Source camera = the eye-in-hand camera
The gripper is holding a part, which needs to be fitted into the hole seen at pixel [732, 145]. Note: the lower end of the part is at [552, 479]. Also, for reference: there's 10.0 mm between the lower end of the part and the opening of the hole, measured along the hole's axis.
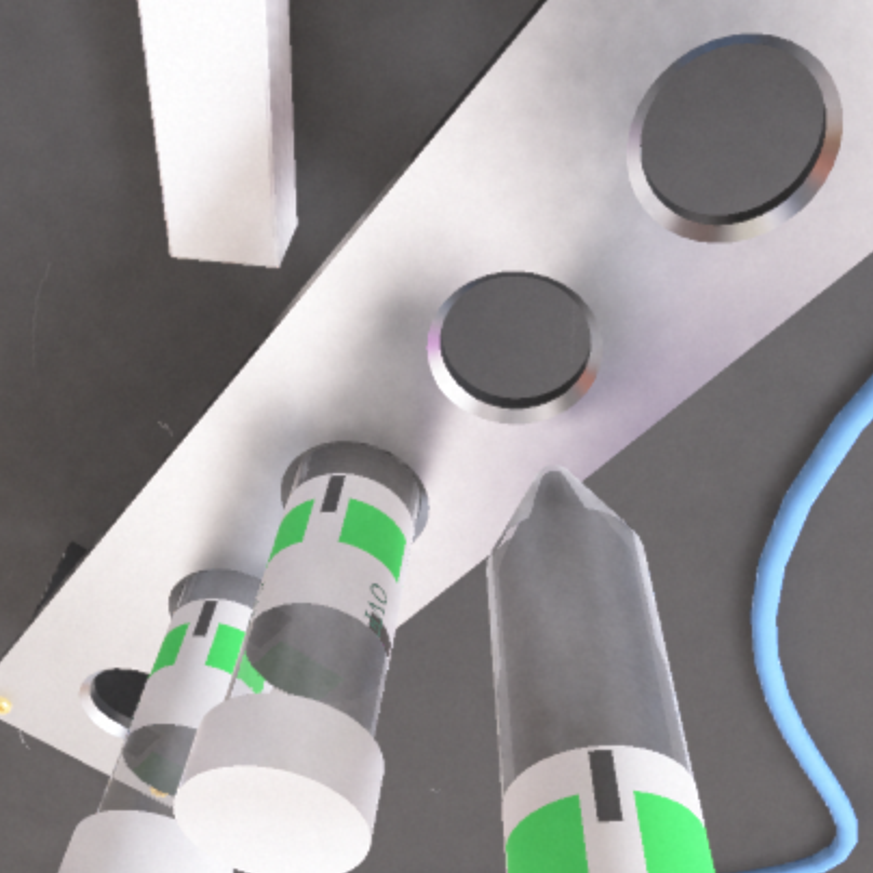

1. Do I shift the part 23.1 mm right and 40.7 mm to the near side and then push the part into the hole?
Not yet. Swing the part's tail end 7° left, pivoting on its leading end. Then make that move, and guide it straight in.
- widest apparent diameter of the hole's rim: 200 px
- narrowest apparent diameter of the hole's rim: 169 px
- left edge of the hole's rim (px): [640, 155]
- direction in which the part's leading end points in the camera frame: [0.01, -0.73, 0.69]
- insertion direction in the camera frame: [0.14, -0.72, 0.67]
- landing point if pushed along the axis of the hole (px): [555, 437]
